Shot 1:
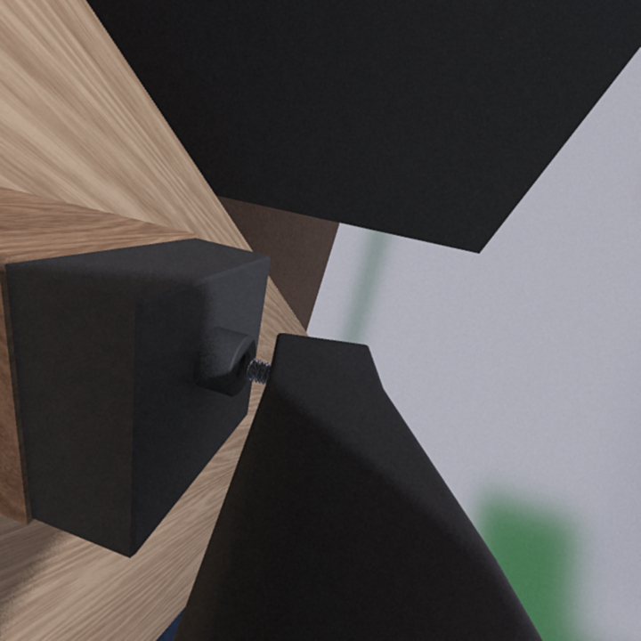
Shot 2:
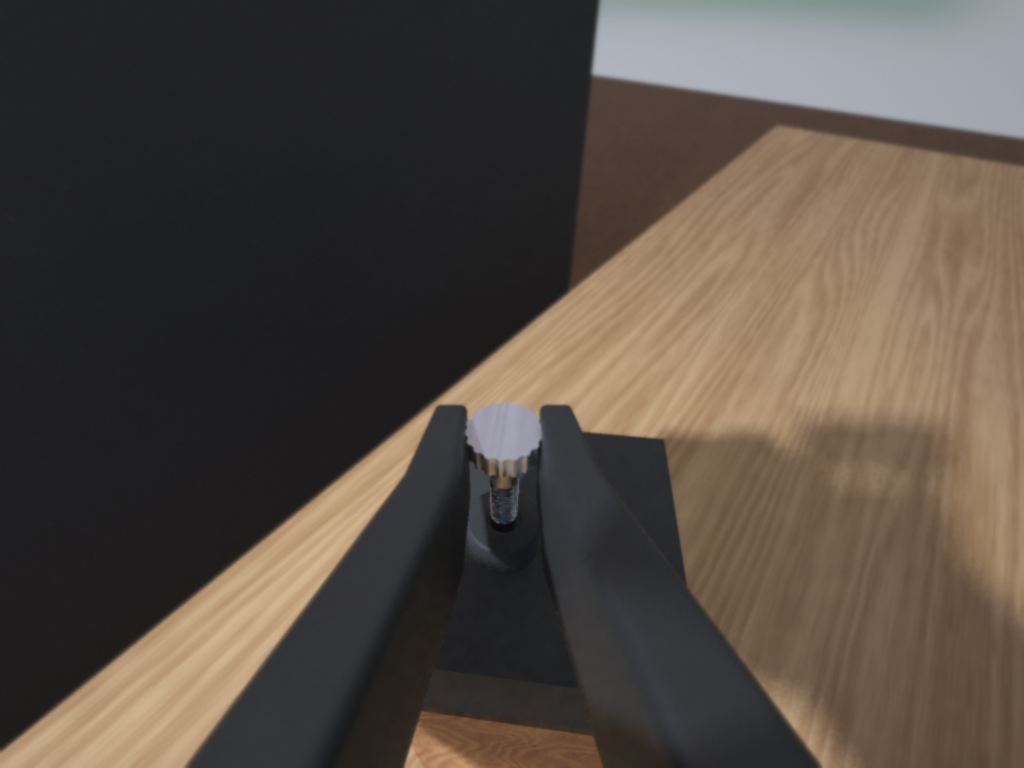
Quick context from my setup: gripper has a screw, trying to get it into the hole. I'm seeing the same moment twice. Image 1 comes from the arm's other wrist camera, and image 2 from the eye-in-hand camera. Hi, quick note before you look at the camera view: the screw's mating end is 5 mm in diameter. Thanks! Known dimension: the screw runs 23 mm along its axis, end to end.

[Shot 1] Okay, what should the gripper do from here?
It's lined up and straight, so push it straight in.
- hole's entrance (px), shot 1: [243, 366]
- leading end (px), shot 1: [250, 368]
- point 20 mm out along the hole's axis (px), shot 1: [331, 392]
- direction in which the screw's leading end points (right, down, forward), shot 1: [-0.95, -0.26, 0.16]
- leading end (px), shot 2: [504, 513]
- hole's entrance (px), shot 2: [503, 518]
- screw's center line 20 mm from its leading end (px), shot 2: [504, 441]
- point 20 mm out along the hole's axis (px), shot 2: [503, 448]
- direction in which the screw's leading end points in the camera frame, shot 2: [0.00, 0.73, 0.68]
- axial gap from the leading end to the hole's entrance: 1.7 mm
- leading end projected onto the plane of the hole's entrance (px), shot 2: [504, 518]
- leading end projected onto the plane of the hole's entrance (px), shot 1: [243, 366]
